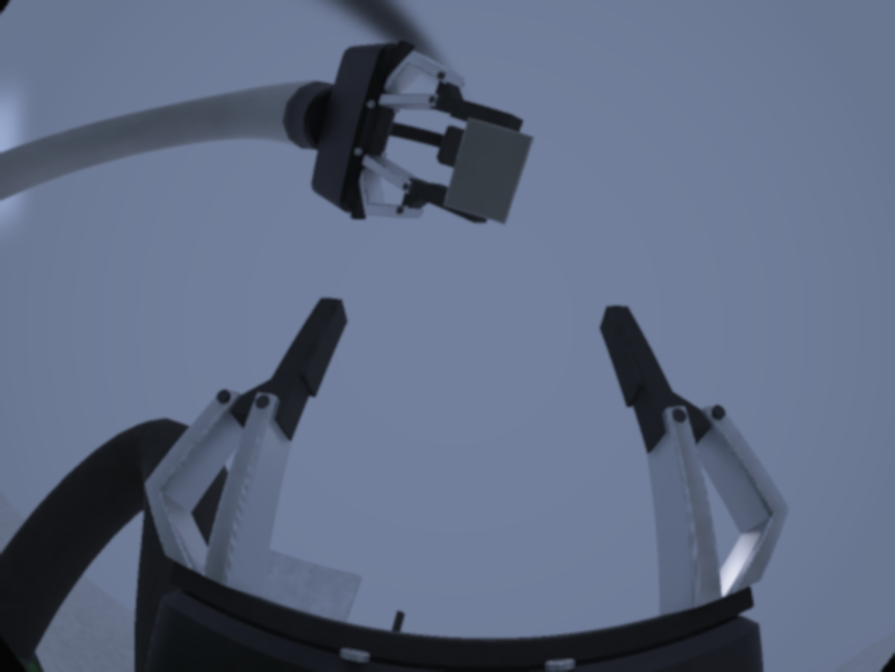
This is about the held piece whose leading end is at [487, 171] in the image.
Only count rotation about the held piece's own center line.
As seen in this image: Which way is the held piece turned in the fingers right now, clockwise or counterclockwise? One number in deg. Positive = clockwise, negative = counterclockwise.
-2

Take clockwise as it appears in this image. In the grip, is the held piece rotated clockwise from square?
no

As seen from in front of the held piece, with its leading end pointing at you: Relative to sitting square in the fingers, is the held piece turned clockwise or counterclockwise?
counterclockwise
